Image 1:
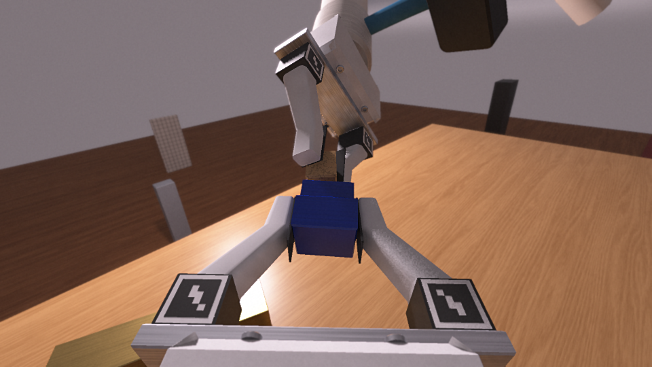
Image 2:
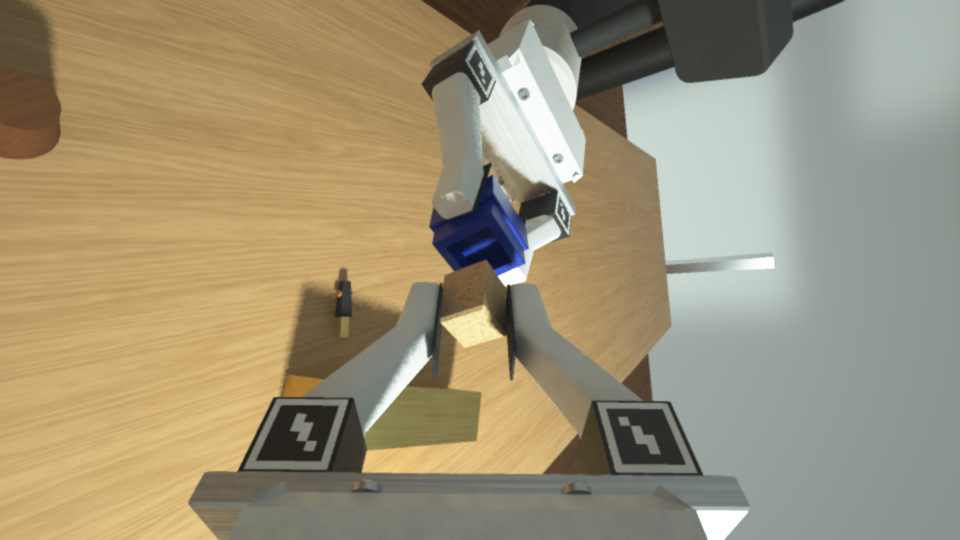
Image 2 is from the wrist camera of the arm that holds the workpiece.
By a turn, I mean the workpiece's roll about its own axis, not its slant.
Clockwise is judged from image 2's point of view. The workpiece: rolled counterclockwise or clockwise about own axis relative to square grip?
counterclockwise
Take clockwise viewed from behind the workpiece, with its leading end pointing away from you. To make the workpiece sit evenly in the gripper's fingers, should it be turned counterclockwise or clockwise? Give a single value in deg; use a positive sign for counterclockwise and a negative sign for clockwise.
-30
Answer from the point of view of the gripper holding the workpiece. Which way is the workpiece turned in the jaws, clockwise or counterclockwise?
counterclockwise
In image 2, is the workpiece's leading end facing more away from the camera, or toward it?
away
